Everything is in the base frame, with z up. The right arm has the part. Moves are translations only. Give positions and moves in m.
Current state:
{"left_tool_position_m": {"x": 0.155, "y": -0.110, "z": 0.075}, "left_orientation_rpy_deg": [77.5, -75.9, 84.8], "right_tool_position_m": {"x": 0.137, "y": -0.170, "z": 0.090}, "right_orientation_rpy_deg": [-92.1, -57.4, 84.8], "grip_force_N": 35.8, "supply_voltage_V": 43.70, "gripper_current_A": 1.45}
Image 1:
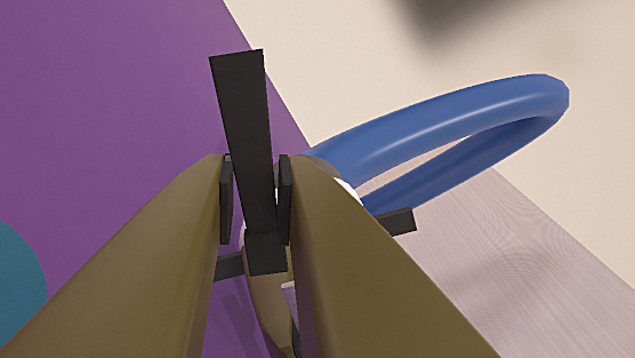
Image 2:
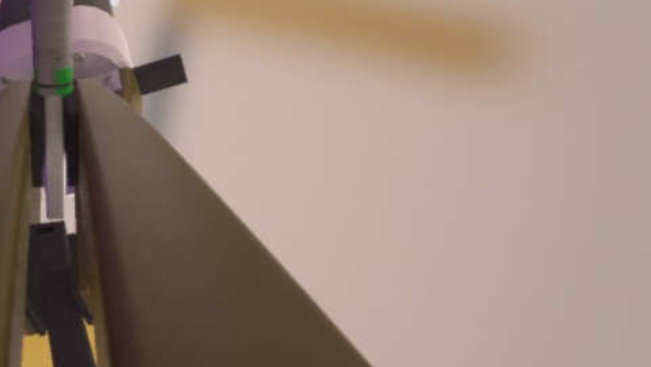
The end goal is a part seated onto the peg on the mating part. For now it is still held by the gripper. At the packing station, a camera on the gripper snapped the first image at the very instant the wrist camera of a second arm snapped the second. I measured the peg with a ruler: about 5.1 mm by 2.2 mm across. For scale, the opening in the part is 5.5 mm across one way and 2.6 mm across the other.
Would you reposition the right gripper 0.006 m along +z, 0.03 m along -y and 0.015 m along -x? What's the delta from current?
{"x": -0.015, "y": -0.030, "z": 0.006}
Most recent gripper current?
1.45 A
